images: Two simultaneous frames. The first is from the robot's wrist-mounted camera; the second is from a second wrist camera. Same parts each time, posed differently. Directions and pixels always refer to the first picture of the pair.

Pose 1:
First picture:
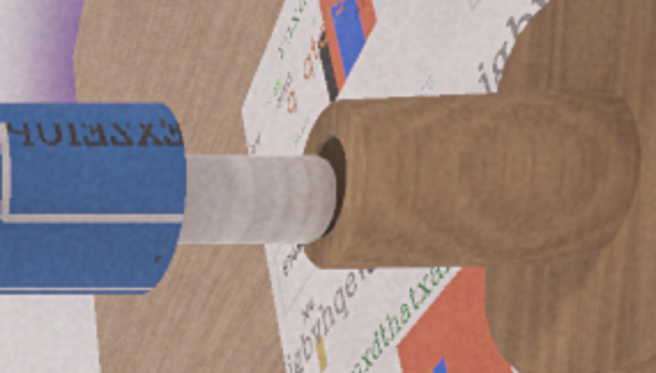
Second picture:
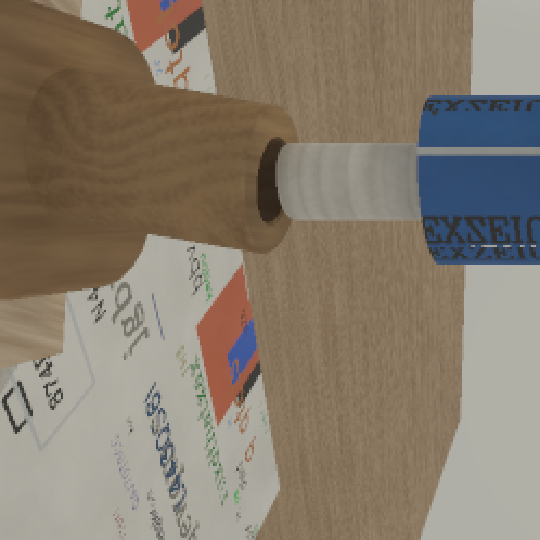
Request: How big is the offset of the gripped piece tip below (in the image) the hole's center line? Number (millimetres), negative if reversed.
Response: 1.6

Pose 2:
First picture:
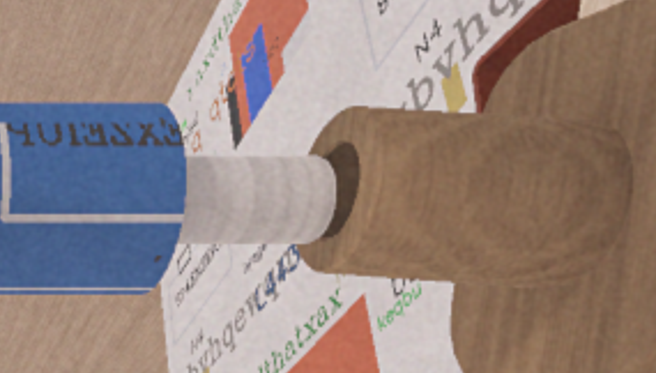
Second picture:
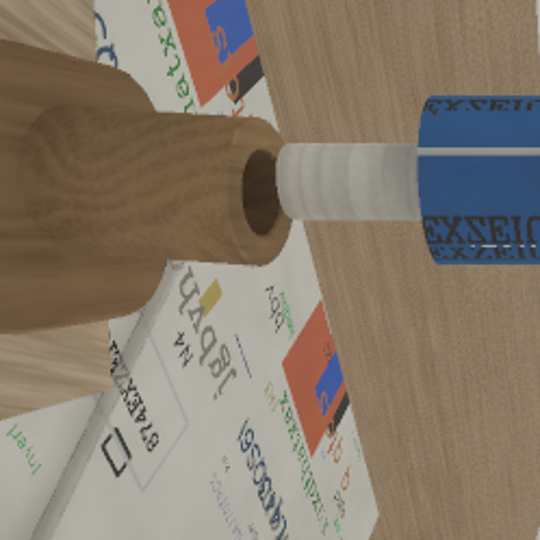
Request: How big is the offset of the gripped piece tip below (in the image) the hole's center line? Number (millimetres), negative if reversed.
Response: 1.3

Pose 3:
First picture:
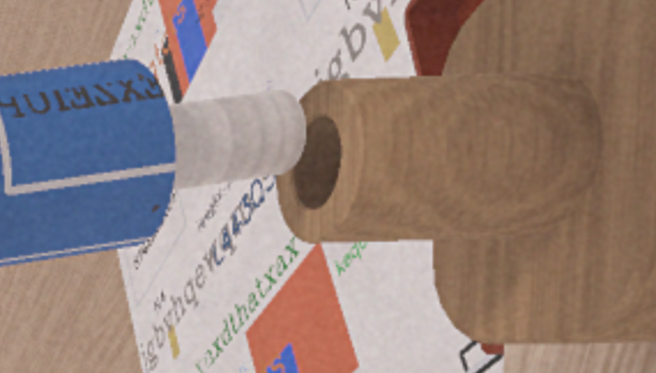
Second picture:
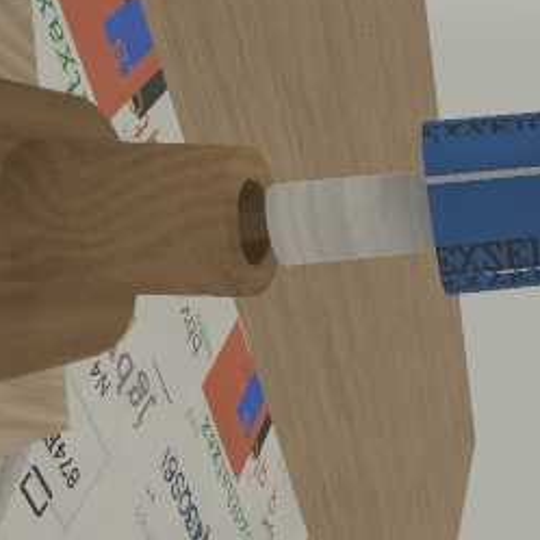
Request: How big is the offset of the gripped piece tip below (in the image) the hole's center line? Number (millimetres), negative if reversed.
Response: -3.9

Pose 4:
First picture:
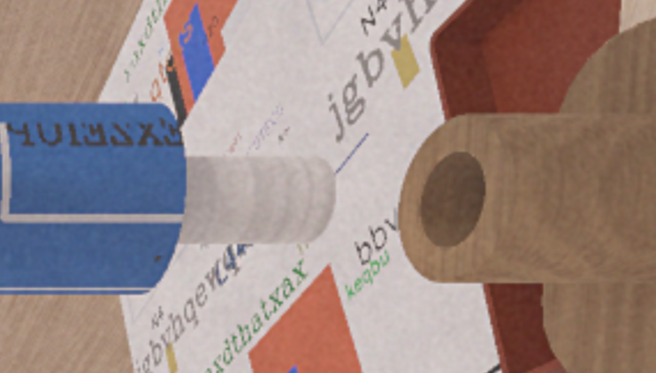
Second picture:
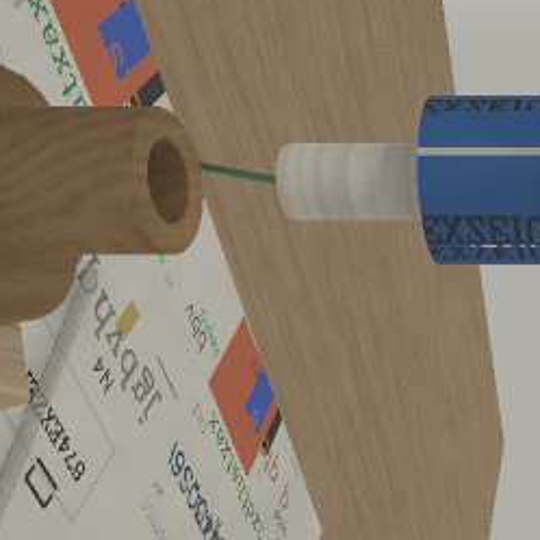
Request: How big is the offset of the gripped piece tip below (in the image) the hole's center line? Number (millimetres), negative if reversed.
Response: 0.0

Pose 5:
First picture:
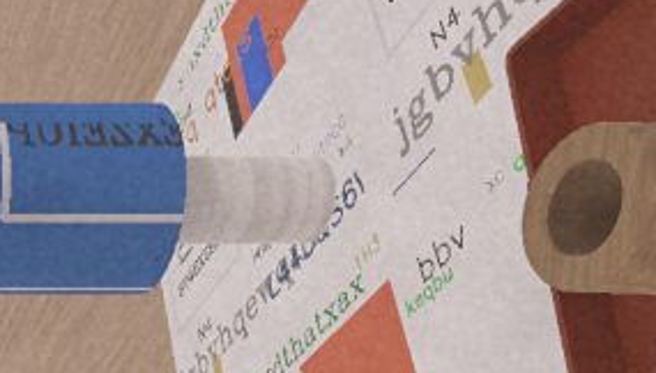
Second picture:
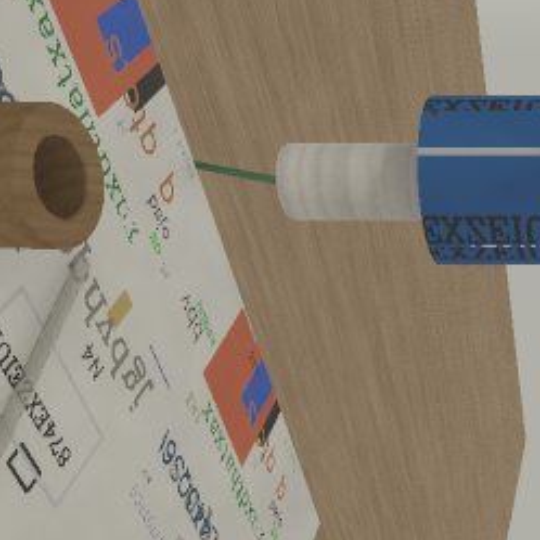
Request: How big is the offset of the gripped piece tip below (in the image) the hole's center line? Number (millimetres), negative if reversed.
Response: 0.0

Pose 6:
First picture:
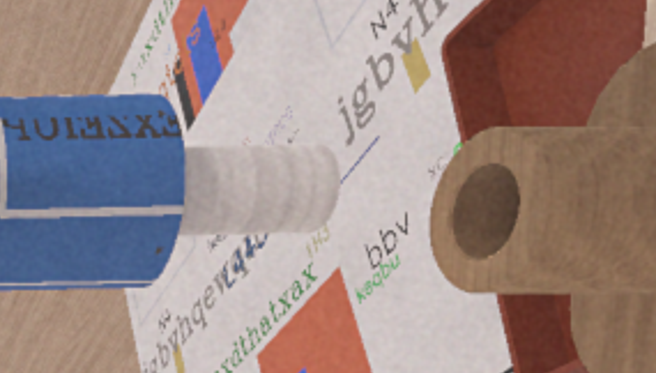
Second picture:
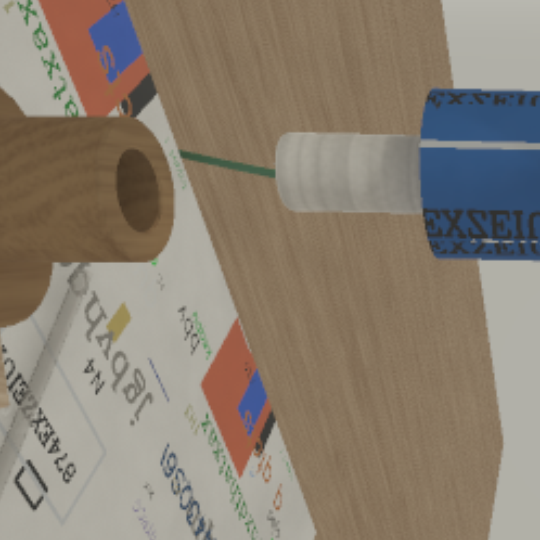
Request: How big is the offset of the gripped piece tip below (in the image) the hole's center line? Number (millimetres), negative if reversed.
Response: -2.7
